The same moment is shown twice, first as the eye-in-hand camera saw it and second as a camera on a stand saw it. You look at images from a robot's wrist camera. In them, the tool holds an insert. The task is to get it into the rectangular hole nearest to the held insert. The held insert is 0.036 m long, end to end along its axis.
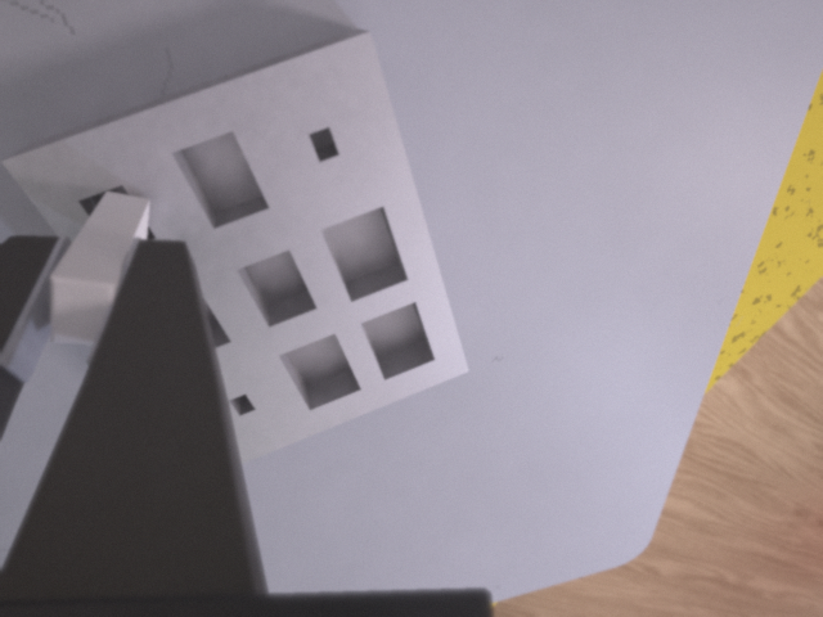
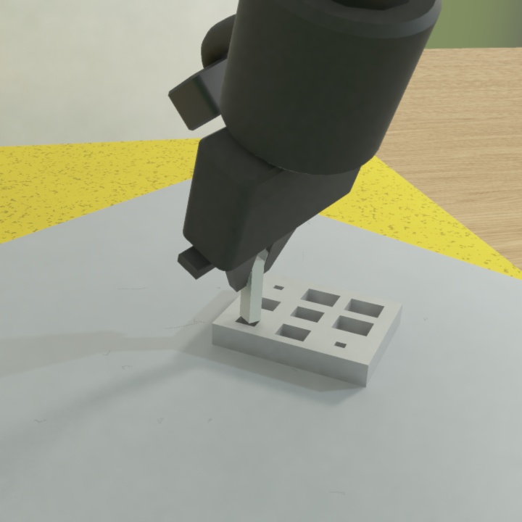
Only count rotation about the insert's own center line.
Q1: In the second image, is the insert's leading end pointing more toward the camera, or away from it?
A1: away

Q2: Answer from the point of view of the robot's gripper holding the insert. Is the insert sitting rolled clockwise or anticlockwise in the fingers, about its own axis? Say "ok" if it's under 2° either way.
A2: clockwise

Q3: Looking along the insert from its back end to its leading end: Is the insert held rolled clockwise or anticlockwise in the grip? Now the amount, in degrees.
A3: clockwise, 14°

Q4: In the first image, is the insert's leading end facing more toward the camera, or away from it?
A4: away

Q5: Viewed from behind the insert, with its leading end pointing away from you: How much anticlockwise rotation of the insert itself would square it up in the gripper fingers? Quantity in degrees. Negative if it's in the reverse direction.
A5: 14

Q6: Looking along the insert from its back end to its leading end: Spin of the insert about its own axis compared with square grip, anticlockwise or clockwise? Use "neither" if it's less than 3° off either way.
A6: clockwise
